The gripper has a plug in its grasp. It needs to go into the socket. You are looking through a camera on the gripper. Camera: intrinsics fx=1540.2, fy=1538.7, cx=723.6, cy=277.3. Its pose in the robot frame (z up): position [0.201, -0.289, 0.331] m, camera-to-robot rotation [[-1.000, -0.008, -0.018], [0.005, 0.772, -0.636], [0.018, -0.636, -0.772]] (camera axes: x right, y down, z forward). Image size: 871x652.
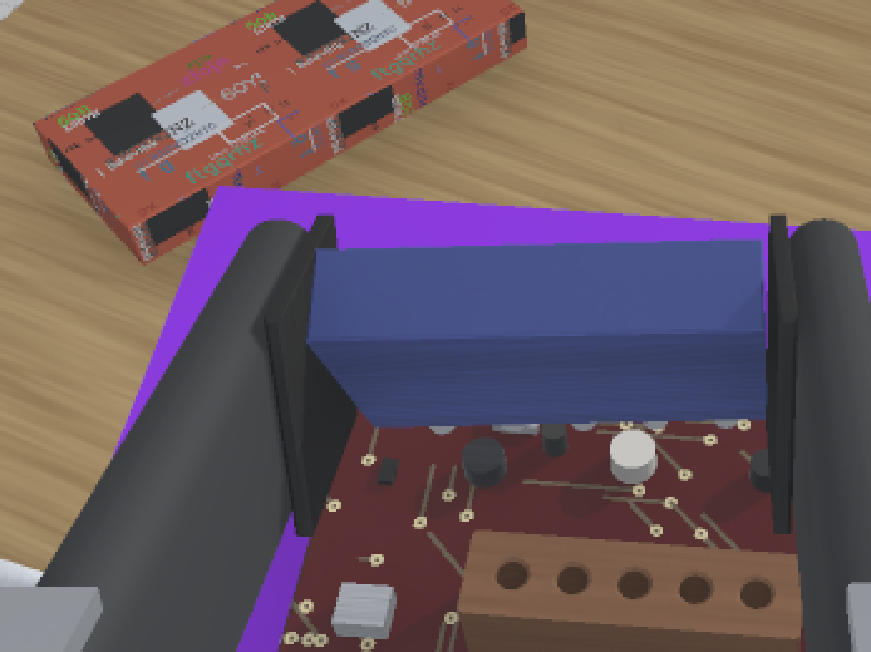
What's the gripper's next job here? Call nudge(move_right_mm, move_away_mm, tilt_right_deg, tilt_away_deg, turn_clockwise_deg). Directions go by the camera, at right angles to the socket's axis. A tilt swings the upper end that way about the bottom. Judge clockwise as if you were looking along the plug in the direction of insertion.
nudge(4.4, -2.1, 5, 16, 5)
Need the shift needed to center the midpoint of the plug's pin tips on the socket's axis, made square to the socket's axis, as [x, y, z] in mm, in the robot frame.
[-4.6, 1.6, 0.0]
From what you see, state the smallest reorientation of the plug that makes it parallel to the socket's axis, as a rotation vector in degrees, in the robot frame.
[17, -3, 0]
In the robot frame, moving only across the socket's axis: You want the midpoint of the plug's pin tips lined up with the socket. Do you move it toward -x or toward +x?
-x
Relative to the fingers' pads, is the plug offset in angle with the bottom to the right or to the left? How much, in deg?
3 deg right
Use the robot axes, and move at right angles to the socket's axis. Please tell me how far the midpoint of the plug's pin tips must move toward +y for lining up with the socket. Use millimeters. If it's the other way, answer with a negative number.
+2
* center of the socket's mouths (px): (633, 583)
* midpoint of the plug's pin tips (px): (584, 418)
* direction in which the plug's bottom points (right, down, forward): [0.03, 0.39, 0.92]
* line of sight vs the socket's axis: 28 deg
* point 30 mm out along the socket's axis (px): (626, 457)
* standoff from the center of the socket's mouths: 36 mm
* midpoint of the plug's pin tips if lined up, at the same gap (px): (624, 430)
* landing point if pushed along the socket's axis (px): (598, 572)
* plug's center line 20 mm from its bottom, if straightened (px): (574, 308)
